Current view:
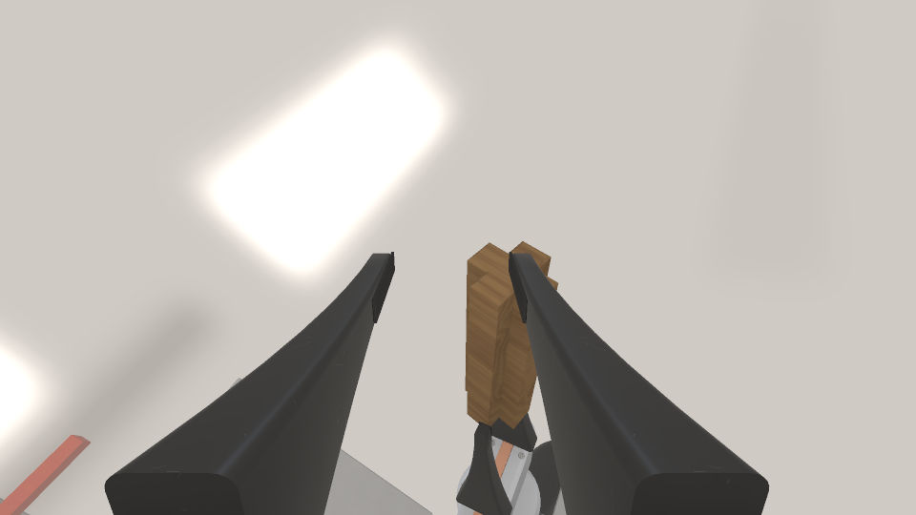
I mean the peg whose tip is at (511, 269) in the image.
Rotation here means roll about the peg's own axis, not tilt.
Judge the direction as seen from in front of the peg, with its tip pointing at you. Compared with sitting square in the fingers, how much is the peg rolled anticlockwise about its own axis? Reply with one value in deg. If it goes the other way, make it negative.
-16
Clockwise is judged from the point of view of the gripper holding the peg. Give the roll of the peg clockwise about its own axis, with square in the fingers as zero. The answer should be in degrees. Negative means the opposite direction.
-16
